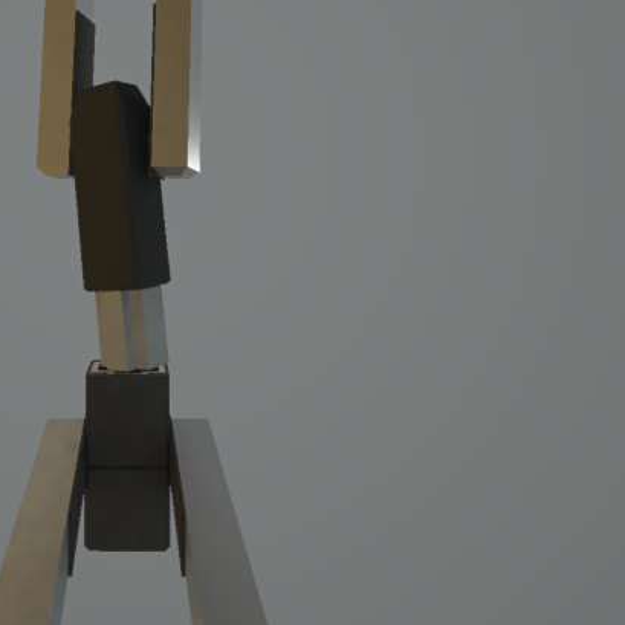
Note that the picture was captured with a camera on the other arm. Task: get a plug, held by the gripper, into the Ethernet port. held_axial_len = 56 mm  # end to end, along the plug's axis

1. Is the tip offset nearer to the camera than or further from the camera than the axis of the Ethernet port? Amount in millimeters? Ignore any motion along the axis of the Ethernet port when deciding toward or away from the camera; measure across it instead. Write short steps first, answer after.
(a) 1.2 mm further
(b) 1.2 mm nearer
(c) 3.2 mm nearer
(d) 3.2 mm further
Tip at [135, 365], Ethernet port at [128, 367]
Gap along the axis ≈ 1.1 mm
Pushed straight in, it lands at [135, 370]
Its miss has a component of 3.3 px nearer to the camera
Scale that way ≈ 1.04 px/mm
Offset = 3.3 / 1.04 = 3.2 mm
Final answer: c

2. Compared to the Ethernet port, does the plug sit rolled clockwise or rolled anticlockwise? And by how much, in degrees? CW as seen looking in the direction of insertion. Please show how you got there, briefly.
Across its tip, its midline runs from [112, 364] to [159, 366]
Matched to the Ethernet port, that would run from [105, 368] to [164, 362]
So it's rolled about 36° clockwise
Final answer: Clockwise, 36 degrees

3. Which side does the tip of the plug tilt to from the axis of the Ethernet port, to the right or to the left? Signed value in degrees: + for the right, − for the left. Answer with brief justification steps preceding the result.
Tip at [135, 365]
50 mm back along its center line: [111, 114]
If it were straight, that would be at [135, 113]
The difference has a component of 24.0 px to the left
At about 4.87 px/mm, that's 24.0 / 4.87 = 4.9 mm
Its rear end leans asin(4.9 / 50) = 6° that way, so its tip points to the right
Final answer: 6
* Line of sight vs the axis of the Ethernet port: 79 degrees
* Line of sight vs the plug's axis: 79 degrees
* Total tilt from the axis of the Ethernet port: 6 degrees
